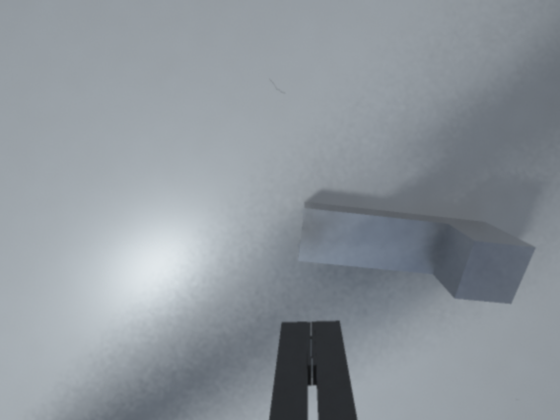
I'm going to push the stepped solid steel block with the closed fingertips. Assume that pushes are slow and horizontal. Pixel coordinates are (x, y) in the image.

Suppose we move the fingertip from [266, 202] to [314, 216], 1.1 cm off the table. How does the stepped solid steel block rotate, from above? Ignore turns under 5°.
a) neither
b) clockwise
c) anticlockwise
a
